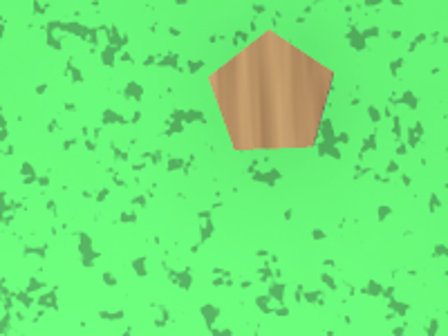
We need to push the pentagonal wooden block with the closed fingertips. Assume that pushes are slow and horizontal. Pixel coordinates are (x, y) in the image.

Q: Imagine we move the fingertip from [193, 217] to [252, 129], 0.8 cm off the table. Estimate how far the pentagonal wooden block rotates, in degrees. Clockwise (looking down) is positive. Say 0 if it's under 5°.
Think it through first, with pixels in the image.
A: In the image, it goes mostly up.
The center of mass is at [273, 96].
The push's line passes through the center of mass.
Pushing up, through the center of mass, slides it with almost no turn.
Answer: 0
